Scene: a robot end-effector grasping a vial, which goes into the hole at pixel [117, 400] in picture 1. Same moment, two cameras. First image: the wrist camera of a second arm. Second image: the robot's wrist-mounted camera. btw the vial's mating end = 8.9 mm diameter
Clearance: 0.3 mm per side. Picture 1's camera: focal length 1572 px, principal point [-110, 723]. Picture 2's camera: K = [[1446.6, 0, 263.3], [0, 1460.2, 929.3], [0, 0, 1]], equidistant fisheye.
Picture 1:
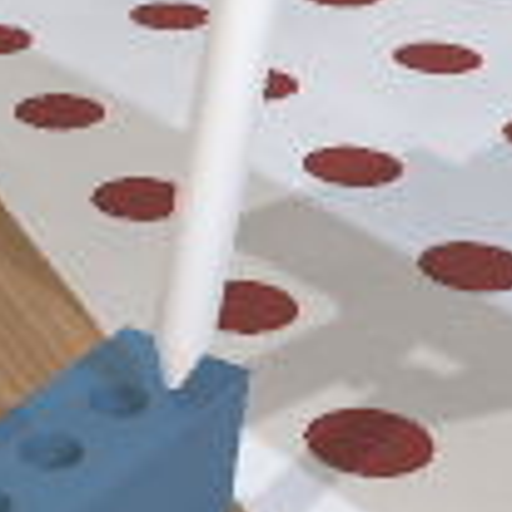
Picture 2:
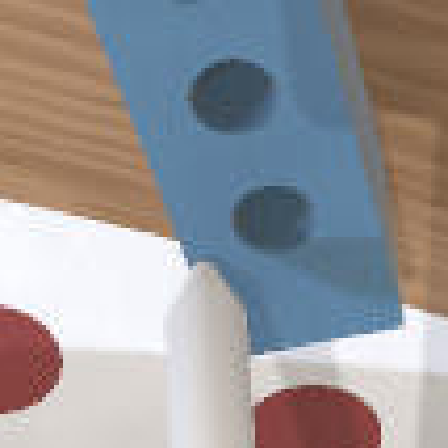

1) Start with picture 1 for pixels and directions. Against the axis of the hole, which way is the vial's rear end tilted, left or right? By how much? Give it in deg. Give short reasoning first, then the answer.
Tip at [172, 385]
50 mm back along its center line: [242, 20]
If it were straight, that would be at [212, 34]
The difference has a component of 30.4 px right
At about 8.12 px/mm, that's 30.4 / 8.12 = 3.7 mm
Its rear end leans asin(3.7 / 50) = 4° that way, so its tip points left
Answer: 4 degrees right
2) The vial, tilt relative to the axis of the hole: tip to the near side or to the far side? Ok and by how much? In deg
8 degrees to the near side
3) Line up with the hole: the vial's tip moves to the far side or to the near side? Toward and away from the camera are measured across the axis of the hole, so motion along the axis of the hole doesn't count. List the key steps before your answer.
Picture 1: tip at [172, 385], hole at [117, 400]
Picture 2: tip at [203, 267], hole at [274, 219]
Let g be the gap along the axis, d the offset away from picture 1's camera, and s the offset to the right in picture 1
s ≈ 7.8 mm
In picture 1 it looks 2.6 mm out along the axis: 0.85 g + 0.52 d - 0.01 s = 2.6
In picture 2 it looks -8.1 mm across the axis (right is positive): 0.68 d - 0.73 s = -8.1
Solving: g = 5.3 mm, d = -3.5 mm
Answer: far side
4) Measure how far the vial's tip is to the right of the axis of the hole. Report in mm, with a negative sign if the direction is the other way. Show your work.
Tip at [172, 385], hole at [117, 400]
Gap along the axis ≈ 5.3 mm
Pushed straight in, it lands at [169, 416]
Its miss has a component of 53.2 px right
Scale that way ≈ 6.79 px/mm
Offset = 53.2 / 6.79 = 7.8 mm
Answer: 7.8
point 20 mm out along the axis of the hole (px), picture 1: [127, 278]
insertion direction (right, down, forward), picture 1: [0.03, 0.73, 0.69]
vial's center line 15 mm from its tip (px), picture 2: [208, 366]
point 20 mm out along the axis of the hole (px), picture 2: [277, 327]
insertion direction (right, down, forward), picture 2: [-0.01, -0.89, 0.45]
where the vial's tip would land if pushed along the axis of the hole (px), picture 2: [204, 241]
